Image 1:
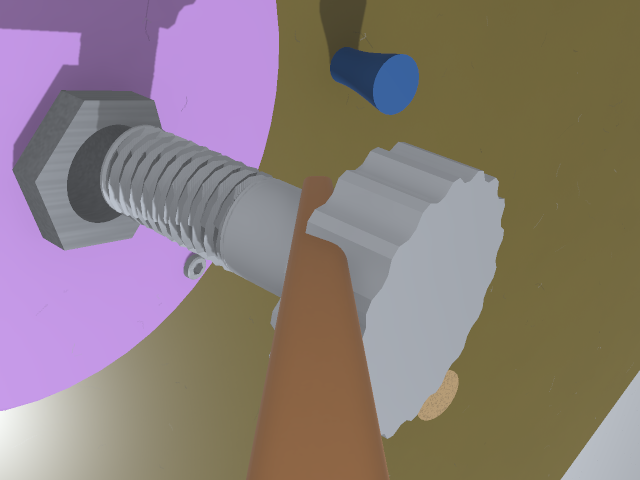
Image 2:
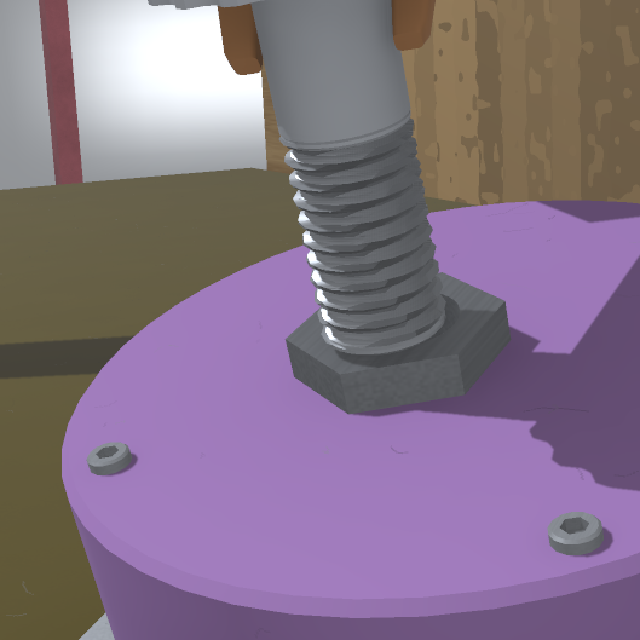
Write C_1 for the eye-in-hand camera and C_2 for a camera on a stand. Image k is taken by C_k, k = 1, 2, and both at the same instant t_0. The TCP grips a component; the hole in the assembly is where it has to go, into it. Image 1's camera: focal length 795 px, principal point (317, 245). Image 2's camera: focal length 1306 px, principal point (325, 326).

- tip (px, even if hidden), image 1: (135, 168)
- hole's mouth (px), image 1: (110, 174)
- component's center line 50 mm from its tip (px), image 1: (326, 259)
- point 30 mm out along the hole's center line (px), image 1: (216, 227)
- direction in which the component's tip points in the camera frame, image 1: [-0.79, -0.37, 0.49]
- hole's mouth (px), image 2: (394, 320)
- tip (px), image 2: (385, 327)
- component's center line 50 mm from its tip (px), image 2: (323, 11)
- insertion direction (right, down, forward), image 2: [0.19, 0.89, 0.42]
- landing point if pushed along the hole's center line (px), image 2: (386, 336)
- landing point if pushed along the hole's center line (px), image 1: (130, 166)

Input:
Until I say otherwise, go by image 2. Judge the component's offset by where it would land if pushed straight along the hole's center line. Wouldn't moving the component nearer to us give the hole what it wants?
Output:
No
